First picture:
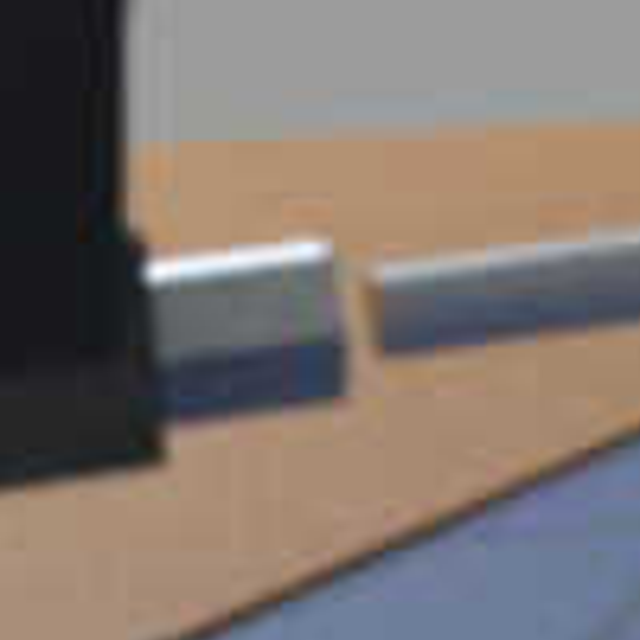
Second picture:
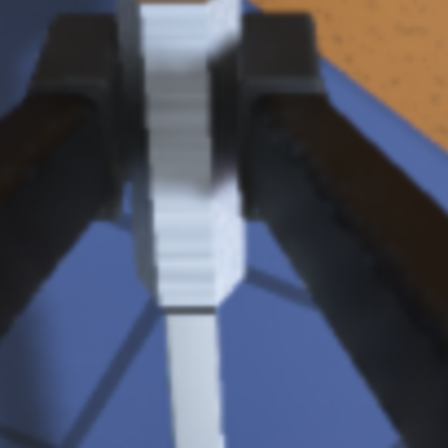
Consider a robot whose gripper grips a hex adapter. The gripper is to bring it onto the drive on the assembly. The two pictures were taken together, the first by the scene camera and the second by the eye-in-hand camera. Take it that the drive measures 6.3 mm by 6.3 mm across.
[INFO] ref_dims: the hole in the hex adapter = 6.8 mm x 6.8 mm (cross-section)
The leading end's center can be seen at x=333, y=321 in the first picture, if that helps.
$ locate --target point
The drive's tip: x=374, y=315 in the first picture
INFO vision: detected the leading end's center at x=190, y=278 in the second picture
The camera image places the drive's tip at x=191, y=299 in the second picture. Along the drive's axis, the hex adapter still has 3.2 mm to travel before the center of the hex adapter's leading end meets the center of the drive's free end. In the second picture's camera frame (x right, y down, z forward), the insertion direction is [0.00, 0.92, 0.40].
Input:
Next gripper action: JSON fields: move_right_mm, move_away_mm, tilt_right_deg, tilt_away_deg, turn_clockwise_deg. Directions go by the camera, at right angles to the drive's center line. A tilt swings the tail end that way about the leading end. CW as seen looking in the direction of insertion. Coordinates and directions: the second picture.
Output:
{"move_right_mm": 0.0, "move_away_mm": 0.0, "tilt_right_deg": 0, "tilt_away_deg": 0, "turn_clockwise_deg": 0}
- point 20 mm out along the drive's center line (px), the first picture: x=110, y=354
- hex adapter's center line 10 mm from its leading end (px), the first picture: x=201, y=341
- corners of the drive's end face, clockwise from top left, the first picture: x=362, y=270, x=378, y=279, x=385, y=361, x=369, y=351
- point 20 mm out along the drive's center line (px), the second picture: x=184, y=161
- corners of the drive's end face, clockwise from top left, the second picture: x=167, y=283, x=217, y=283, x=215, y=314, x=164, y=315
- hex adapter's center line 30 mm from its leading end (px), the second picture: x=179, y=59
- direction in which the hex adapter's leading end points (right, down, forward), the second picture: [0.00, 0.92, 0.40]
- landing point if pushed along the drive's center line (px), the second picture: x=191, y=299
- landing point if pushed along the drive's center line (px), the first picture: x=374, y=315
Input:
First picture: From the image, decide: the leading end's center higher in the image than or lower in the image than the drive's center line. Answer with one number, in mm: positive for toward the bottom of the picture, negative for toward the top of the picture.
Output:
0.0
